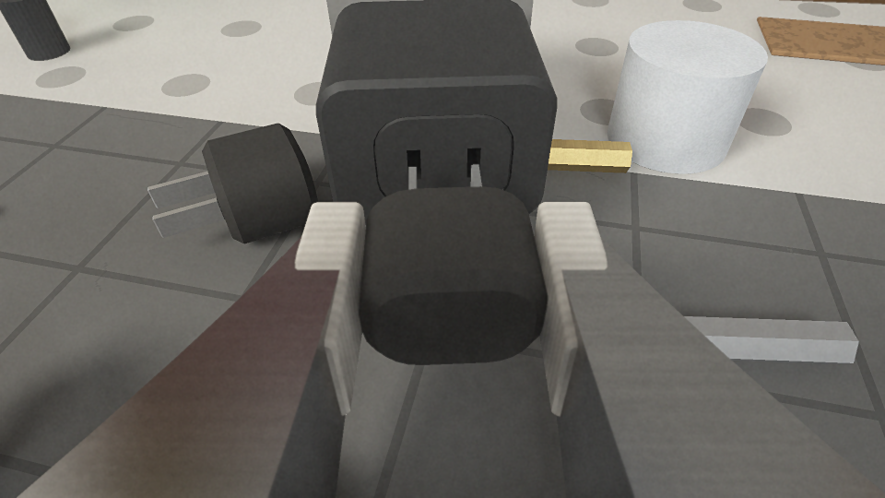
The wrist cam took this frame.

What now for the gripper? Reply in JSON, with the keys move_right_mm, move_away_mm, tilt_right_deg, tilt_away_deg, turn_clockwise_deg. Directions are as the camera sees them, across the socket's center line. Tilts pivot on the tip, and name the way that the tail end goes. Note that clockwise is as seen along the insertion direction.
{"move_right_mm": 0.2, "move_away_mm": 0.0, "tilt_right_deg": 0, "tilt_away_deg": 0, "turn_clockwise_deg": 0}
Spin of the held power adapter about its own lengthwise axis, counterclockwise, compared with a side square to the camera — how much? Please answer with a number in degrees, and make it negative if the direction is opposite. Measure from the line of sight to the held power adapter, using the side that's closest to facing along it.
-3
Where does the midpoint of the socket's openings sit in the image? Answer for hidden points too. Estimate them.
(444,164)
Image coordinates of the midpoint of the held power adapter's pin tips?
(443,177)
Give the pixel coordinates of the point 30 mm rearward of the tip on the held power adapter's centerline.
(451,286)
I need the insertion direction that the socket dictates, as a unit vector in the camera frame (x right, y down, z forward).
[-0.04, -0.70, 0.71]
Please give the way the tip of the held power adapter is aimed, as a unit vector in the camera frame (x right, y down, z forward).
[-0.04, -0.70, 0.71]
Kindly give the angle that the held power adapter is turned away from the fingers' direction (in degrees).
4 degrees
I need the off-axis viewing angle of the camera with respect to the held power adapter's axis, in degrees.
37 degrees
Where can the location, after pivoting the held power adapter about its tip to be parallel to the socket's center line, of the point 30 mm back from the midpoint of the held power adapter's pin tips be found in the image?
(452,286)
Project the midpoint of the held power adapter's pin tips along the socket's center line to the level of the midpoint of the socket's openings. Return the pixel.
(442,164)
